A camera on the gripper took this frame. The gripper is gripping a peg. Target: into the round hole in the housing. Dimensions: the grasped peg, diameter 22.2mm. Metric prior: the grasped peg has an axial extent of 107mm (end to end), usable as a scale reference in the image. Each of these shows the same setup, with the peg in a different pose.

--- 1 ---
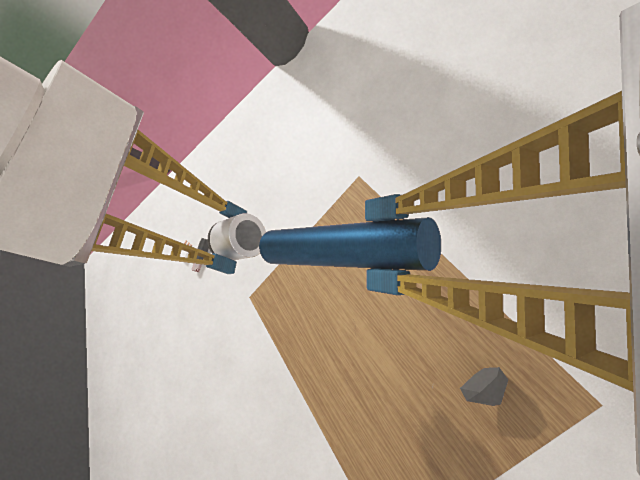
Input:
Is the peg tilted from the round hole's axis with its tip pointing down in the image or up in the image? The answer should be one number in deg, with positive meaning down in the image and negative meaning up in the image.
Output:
-6

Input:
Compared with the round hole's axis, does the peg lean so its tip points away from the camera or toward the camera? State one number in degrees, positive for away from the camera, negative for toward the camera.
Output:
3
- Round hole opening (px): [248, 235]

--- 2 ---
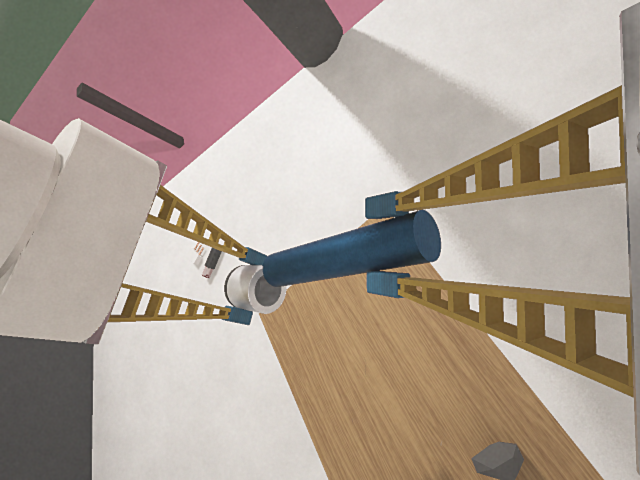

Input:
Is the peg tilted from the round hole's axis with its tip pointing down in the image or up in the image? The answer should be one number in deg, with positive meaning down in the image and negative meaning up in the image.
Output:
9

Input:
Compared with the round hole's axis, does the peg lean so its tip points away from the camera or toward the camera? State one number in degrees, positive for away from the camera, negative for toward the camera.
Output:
4
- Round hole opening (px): [268, 289]

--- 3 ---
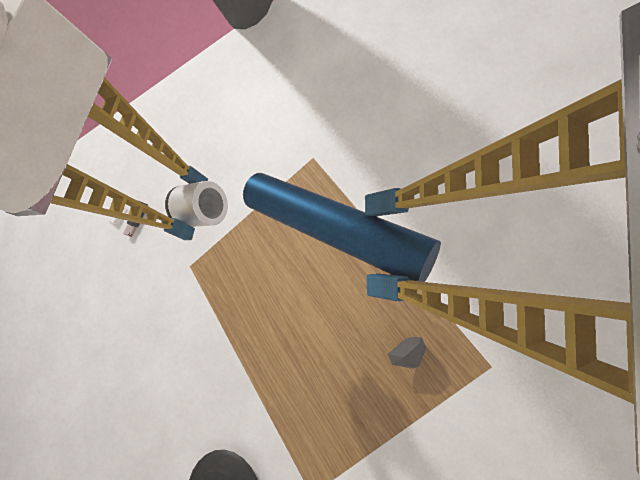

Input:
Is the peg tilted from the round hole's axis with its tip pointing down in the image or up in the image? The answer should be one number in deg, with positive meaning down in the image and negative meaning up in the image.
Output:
-23

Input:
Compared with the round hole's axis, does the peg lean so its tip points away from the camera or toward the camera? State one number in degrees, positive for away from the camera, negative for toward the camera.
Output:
6
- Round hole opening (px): [211, 203]
